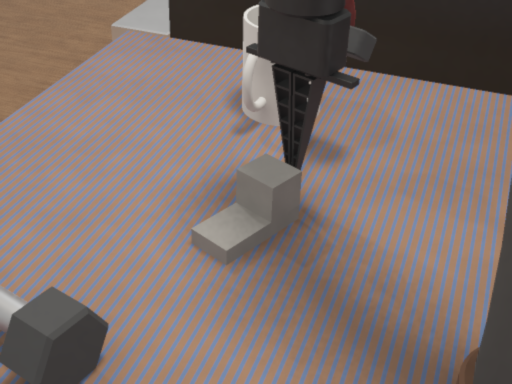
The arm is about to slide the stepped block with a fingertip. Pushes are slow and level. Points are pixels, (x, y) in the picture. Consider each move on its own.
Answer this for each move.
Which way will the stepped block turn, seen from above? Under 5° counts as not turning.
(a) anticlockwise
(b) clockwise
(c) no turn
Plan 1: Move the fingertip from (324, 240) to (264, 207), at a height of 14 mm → a
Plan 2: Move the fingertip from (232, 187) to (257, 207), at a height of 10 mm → b
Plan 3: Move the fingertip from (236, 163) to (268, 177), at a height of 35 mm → b
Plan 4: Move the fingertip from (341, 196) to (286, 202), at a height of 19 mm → c
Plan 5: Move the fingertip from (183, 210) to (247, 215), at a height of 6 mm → c
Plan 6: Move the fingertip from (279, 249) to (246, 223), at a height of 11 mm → b
